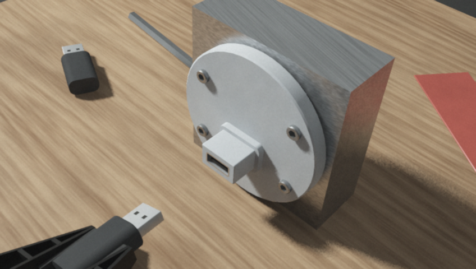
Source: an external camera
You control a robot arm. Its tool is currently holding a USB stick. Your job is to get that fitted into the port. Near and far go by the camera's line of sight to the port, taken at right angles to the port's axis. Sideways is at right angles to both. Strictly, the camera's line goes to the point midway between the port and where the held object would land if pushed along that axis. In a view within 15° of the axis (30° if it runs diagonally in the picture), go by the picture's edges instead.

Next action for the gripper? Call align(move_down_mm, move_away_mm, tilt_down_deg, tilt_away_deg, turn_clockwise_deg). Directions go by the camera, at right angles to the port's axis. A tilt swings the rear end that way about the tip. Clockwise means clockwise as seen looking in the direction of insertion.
align(0.0, 0.1, -1, -1, 22)

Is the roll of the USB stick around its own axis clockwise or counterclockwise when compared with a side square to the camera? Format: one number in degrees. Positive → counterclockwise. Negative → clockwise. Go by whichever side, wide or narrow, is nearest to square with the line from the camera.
-35

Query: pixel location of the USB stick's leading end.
[153, 211]

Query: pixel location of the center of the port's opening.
[217, 164]

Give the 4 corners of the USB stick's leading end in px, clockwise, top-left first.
[143, 202], [161, 210], [164, 220], [146, 211]

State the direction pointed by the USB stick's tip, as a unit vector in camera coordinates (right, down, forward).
[0.68, -0.50, 0.54]

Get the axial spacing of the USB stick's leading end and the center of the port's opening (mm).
35.4 mm

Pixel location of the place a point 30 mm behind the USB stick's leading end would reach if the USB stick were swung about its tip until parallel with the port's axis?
[89, 258]

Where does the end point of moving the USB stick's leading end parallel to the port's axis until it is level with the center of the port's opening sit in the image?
[217, 164]
